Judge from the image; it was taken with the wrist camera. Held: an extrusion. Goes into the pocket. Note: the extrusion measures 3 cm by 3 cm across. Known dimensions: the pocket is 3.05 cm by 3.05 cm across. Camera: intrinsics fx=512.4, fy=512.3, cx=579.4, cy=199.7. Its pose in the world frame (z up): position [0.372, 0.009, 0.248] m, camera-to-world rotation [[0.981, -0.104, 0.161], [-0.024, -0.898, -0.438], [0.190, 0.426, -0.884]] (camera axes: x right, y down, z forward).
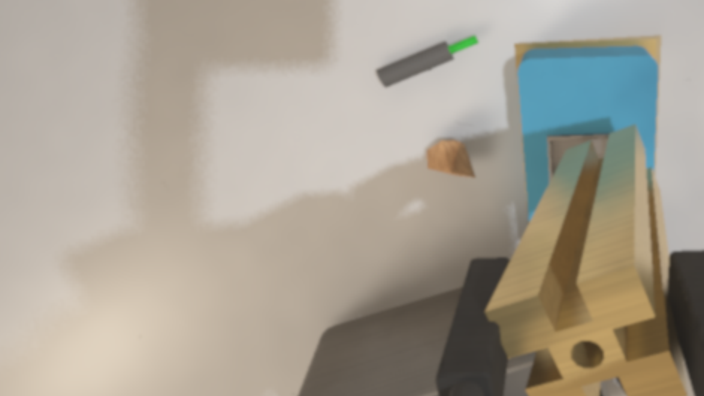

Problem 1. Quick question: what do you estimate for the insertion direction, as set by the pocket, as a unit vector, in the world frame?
[0.16, 0.00, -0.99]

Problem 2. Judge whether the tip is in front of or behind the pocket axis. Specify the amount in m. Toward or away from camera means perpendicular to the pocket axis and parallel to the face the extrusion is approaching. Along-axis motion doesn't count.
In front, 0.0082 m

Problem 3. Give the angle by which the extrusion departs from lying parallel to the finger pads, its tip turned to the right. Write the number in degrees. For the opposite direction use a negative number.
+7
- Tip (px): (613, 170)
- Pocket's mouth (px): (584, 170)
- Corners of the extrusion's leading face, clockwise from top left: (566, 149), (635, 123), (660, 190), (593, 213)

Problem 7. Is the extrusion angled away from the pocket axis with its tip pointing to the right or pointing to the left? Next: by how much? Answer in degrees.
Right, 7°

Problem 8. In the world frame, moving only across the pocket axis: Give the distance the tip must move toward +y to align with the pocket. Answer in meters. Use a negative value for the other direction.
-0.0099

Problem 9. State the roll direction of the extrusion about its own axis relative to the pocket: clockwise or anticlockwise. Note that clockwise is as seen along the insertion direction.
Anticlockwise

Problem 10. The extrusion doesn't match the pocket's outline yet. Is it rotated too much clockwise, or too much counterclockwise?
It's rotated too much counterclockwise.

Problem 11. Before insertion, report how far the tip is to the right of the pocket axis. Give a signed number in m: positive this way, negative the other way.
+0.0124

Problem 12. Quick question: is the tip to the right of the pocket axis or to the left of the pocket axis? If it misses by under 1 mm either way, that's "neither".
Right
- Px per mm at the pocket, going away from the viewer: 2.0
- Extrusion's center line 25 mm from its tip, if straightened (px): (619, 196)
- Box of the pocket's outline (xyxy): [550, 137, 617, 200]

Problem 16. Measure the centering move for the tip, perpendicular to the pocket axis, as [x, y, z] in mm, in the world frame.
[-11.0, -9.9, -1.8]

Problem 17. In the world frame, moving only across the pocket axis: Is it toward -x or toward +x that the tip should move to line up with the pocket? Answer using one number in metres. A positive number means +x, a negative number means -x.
-0.0110

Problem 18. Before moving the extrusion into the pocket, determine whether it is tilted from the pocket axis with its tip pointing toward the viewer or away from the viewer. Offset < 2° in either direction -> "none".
Away

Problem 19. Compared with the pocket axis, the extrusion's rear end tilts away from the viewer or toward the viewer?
Toward
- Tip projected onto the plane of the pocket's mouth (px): (608, 149)

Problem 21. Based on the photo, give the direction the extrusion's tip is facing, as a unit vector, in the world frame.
[0.29, -0.10, -0.95]

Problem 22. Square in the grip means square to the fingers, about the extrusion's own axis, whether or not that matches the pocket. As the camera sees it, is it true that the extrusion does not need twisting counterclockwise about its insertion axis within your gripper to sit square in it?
Yes
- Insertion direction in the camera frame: [-0.03, -0.44, 0.90]
